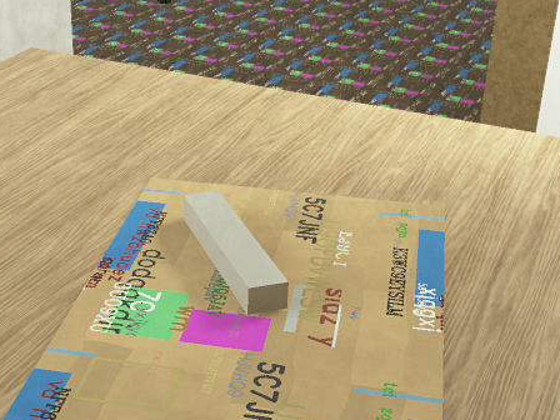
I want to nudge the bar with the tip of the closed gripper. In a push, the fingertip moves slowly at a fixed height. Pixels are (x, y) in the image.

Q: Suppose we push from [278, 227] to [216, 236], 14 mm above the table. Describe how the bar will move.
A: It slides, and turns counterclockwise by about 20° (seen from above).

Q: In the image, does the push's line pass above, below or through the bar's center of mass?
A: Above it

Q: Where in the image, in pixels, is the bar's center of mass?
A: [231, 247]

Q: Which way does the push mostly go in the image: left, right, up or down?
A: left
